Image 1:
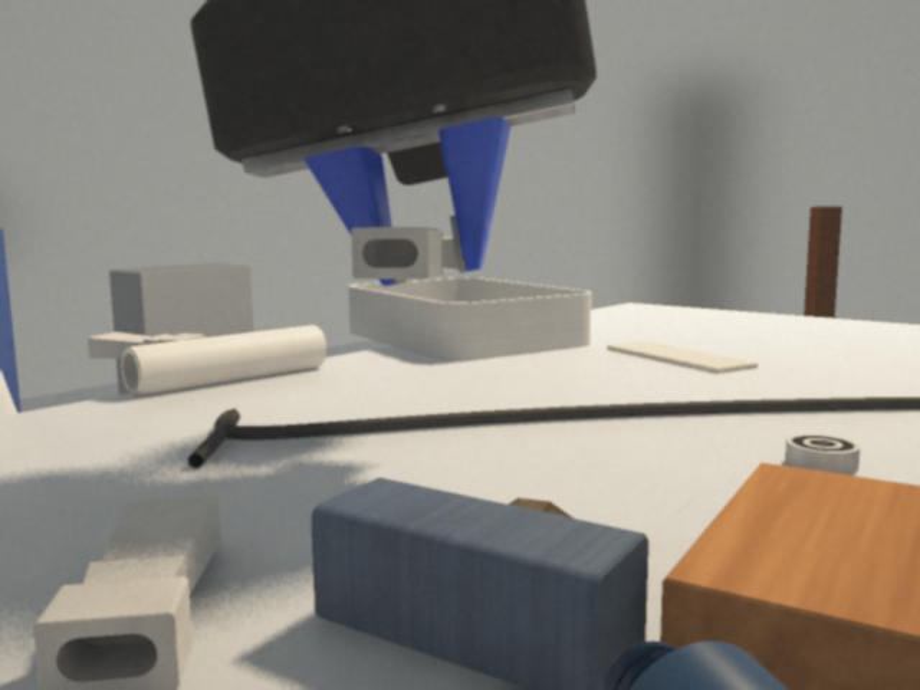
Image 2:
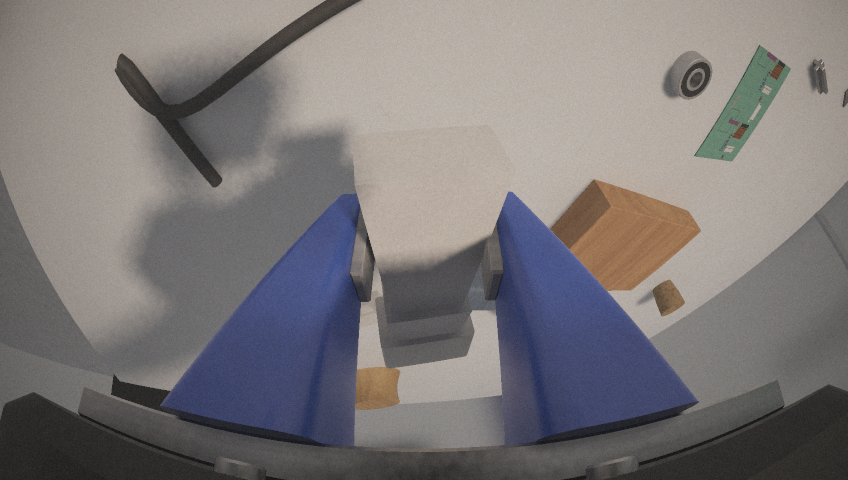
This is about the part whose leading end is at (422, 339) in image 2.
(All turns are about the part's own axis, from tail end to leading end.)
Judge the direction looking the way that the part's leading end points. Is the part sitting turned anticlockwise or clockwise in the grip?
anticlockwise
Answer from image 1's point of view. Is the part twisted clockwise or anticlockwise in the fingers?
clockwise
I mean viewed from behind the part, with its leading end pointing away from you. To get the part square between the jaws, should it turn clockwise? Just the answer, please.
yes
